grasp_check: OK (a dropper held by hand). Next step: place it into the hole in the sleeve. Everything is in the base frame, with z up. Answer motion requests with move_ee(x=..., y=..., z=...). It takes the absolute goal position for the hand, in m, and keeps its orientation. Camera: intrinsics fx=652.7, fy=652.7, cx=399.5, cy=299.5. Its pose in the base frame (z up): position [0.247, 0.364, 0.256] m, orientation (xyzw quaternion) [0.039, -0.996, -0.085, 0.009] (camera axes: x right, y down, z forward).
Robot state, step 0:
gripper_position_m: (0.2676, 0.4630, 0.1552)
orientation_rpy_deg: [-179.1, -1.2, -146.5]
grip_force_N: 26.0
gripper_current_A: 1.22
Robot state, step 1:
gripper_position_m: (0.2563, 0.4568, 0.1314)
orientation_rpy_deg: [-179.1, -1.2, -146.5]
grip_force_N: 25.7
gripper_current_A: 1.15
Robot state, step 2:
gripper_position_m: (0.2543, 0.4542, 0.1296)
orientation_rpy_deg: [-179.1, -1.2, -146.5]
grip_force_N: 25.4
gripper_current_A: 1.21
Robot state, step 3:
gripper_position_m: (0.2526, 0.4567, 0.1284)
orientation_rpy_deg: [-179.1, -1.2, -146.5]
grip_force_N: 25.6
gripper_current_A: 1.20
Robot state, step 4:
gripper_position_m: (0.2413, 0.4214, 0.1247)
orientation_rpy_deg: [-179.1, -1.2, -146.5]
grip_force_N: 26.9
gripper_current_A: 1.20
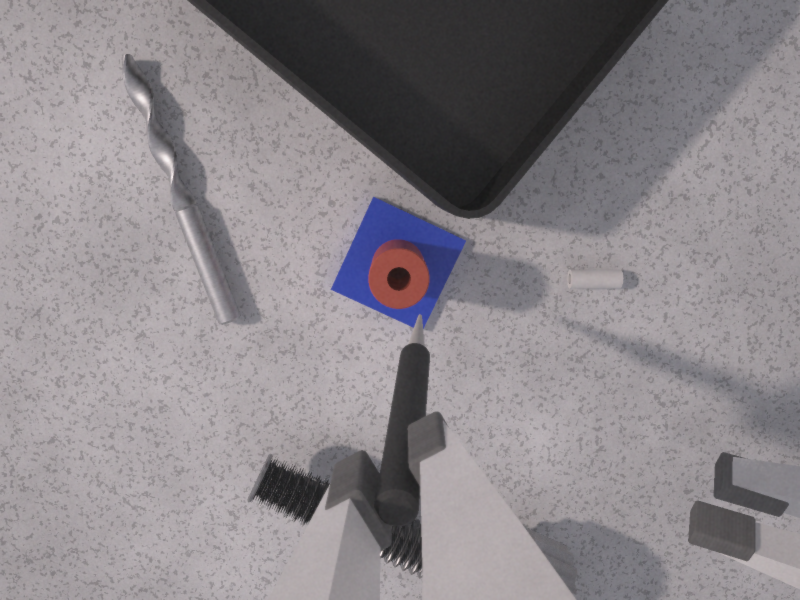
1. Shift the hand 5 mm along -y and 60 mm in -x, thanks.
move_ee(x=0.1813, y=0.4164, z=0.1247)
